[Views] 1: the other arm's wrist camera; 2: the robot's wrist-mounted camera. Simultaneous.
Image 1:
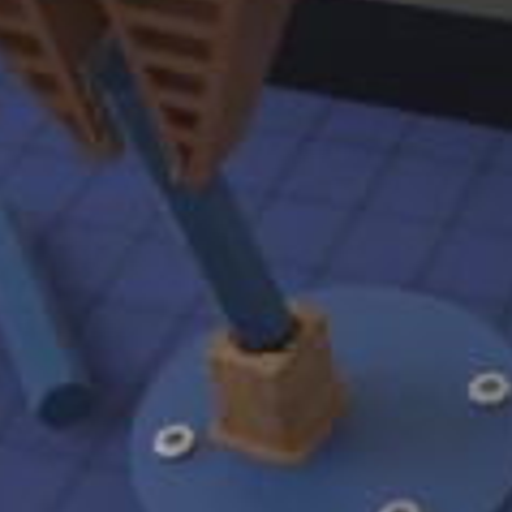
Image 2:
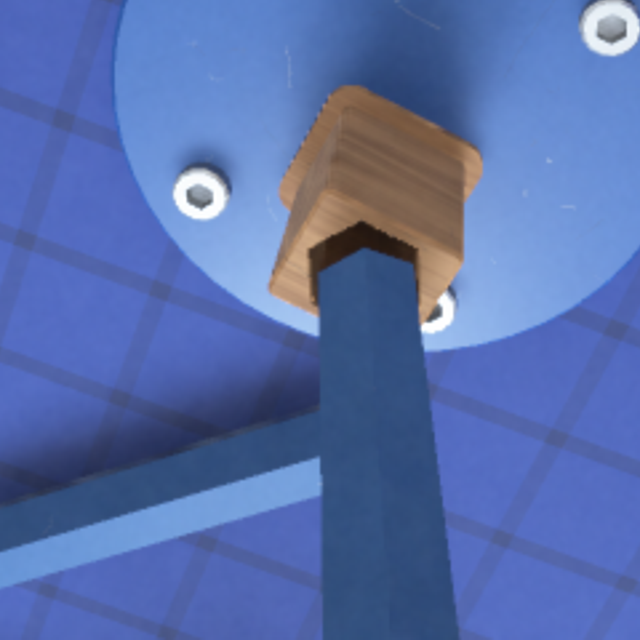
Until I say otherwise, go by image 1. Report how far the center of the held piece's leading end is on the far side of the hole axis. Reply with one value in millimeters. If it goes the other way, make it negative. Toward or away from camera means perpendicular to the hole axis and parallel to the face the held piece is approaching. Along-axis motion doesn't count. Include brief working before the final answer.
Image 1: tip at [261, 326], hole at [264, 329]
Image 2: tip at [367, 286], hole at [364, 276]
Let g be the gap along the axis, d the offset away from image 1's camera, and s the offset to the right in image 1
s ≈ -0.3 mm
In image 1 it looks 0.6 mm out along the axis: 0.75 g + 0.66 d = 0.6
In image 2 it looks 0.4 mm across the axis (right is positive): -0.94 d - 0.33 s = 0.4
Solving: g = 1.1 mm, d = -0.3 mm
So: -0.3

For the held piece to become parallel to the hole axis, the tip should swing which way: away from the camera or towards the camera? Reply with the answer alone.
Towards

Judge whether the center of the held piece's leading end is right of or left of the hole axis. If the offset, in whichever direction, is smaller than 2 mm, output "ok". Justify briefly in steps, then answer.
Tip at [261, 326], hole at [264, 329]
Gap along the axis ≈ 1.1 mm
Pushed straight in, it lands at [262, 331]
Its miss has a component of 2.1 px left
Scale that way ≈ 6.63 px/mm
Offset = 2.1 / 6.63 = 0.3 mm
So: ok

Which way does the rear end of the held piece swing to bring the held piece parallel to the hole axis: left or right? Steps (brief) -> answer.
Tip at [261, 326]
50 mm back along its center line: [143, 97]
If it were straight, that would be at [209, 53]
The difference has a component of 72.2 px left
At about 7.5 px/mm, that's 72.2 / 7.5 = 9.6 mm
Its rear end leans asin(9.6 / 50) = 11° that way, so its tip points right
So: Right
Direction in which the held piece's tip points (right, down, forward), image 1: [0.26, 0.65, 0.71]
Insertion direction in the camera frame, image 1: [0.10, 0.77, 0.63]
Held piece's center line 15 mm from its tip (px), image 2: [376, 427]
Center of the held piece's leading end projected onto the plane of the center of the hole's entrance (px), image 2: [368, 279]

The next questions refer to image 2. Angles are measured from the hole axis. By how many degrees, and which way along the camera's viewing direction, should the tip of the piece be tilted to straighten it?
8° away from the camera

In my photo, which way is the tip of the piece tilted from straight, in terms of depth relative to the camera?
Toward the camera
